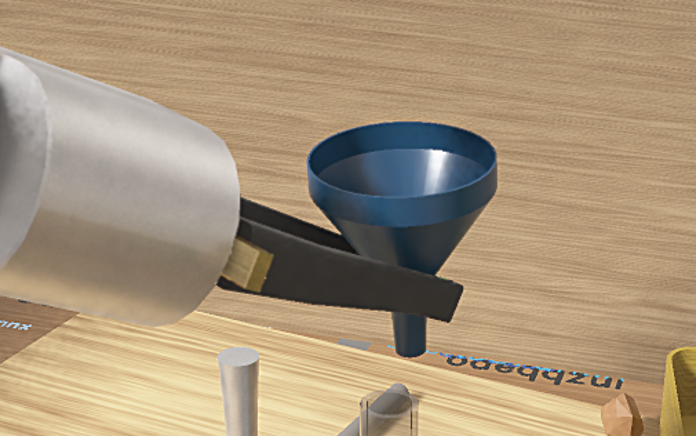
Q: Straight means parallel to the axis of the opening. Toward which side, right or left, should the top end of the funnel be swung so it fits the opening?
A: right

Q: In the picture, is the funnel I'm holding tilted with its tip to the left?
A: No

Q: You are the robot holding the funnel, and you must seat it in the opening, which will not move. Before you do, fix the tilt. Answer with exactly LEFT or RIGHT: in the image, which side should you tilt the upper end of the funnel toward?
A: RIGHT

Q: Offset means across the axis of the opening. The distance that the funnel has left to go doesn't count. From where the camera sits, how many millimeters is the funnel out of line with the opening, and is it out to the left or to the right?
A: 7.4 mm, to the right

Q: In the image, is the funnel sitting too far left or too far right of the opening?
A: Right

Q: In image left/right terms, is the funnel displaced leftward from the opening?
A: No

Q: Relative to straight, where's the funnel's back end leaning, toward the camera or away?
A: It's leaning toward the camera.

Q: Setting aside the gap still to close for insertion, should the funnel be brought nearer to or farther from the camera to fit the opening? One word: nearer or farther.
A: nearer

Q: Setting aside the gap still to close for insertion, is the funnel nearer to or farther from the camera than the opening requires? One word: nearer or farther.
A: farther

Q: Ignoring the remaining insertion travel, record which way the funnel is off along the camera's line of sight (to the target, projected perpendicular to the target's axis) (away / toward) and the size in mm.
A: Away, 8.1 mm
